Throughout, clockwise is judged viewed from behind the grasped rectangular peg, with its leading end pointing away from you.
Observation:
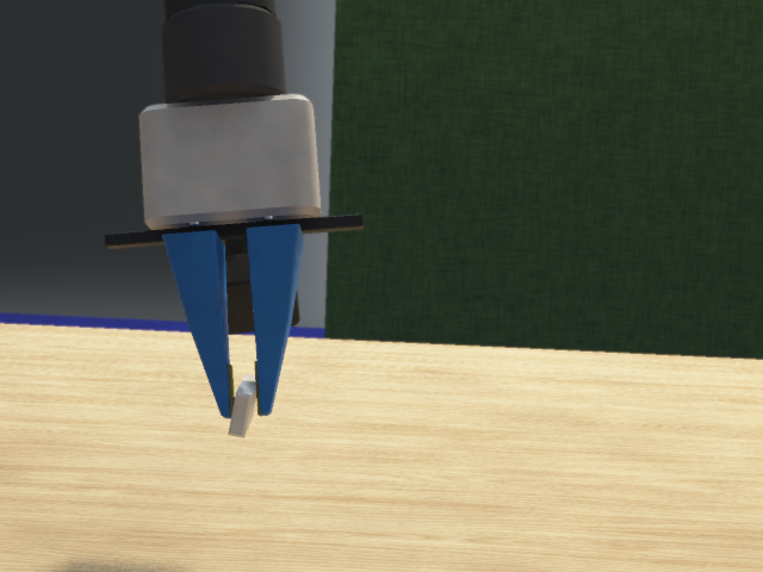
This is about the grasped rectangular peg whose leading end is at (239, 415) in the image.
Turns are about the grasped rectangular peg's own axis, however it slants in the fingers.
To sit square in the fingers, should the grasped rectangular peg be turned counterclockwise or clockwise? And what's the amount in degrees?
Clockwise, 16°
